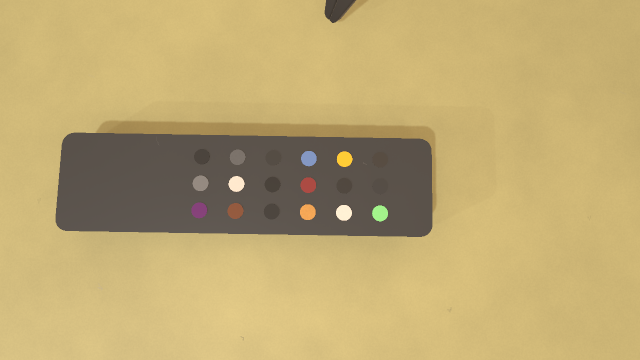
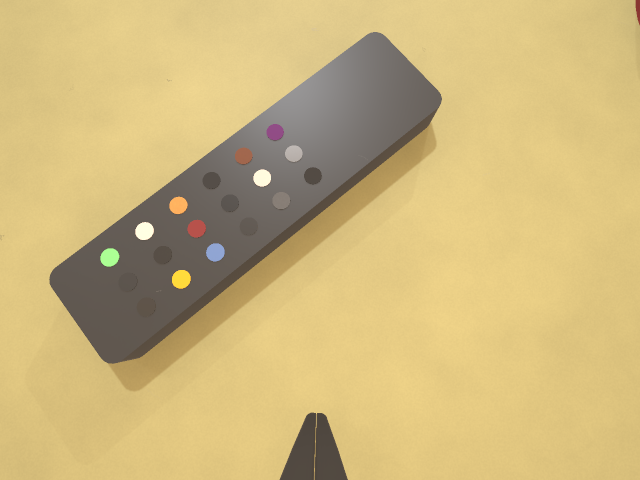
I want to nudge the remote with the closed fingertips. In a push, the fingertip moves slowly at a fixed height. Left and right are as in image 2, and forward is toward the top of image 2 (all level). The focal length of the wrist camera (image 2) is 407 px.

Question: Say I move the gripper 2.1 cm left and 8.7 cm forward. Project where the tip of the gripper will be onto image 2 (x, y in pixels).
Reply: (267, 194)

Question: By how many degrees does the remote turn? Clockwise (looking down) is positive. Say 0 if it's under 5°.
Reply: 0

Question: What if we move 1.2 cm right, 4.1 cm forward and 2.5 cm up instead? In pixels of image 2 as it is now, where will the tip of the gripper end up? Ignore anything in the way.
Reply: (352, 304)
